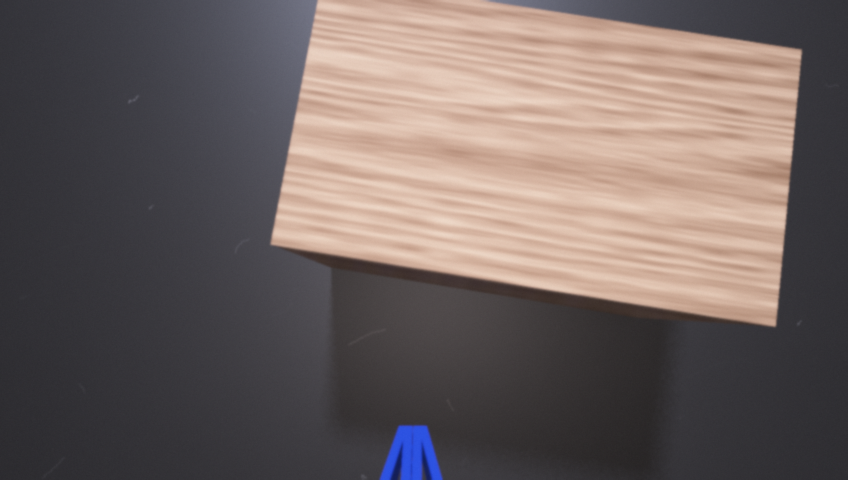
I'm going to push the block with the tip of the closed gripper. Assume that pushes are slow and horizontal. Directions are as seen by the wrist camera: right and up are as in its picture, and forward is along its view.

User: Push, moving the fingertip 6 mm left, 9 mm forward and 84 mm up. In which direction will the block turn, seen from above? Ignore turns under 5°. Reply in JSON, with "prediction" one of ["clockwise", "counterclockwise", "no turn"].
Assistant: {"prediction": "clockwise"}

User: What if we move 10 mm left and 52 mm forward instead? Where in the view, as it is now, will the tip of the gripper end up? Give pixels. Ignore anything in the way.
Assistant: (385, 382)

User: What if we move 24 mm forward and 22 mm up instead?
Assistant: (414, 327)
